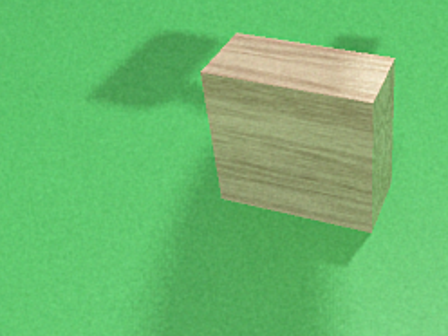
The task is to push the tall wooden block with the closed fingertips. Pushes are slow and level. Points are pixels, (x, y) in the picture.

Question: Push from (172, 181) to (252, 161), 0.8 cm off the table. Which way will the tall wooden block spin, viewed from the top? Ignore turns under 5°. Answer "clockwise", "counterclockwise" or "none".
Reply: clockwise
